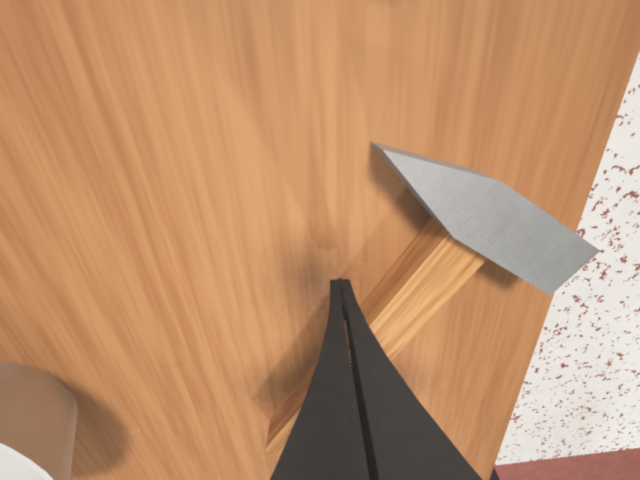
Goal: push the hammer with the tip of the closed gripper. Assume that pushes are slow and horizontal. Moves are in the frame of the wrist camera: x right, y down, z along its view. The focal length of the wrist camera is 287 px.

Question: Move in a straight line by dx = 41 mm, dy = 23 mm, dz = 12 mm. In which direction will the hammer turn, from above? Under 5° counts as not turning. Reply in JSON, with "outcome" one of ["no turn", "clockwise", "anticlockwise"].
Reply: {"outcome": "anticlockwise"}

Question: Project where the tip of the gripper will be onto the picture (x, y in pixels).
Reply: [422, 327]
